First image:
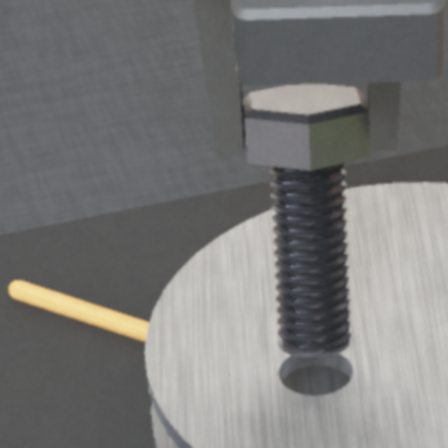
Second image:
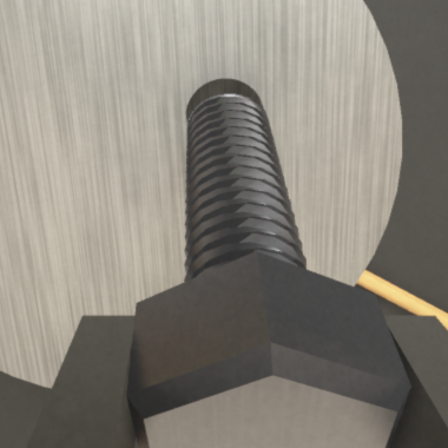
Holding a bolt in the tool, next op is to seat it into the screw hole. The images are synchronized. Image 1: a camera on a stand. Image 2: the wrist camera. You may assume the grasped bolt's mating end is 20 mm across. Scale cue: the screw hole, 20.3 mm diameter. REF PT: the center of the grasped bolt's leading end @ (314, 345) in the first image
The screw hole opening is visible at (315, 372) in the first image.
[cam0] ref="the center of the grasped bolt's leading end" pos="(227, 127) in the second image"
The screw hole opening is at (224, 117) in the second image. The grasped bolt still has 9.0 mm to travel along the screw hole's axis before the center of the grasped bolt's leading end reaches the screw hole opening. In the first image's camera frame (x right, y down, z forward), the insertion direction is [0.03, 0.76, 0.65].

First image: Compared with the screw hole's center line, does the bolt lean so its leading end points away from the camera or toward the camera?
Toward

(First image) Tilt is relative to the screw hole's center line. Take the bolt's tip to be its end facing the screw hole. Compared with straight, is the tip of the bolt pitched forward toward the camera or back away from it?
The tip is pitched forward toward the camera.

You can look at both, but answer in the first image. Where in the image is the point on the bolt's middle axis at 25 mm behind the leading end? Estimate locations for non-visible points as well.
(311, 257)

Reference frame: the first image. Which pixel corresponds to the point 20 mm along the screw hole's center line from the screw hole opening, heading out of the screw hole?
(313, 312)

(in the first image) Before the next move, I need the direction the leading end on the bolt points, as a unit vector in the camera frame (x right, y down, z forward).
[0.03, 0.91, 0.41]

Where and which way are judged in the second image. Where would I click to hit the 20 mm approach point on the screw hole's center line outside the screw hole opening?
(231, 142)

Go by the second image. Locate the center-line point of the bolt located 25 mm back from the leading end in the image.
(236, 199)

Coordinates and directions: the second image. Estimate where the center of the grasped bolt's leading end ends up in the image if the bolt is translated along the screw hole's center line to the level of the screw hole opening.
(224, 117)

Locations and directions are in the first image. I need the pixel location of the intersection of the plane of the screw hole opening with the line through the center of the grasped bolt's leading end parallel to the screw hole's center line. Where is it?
(315, 372)
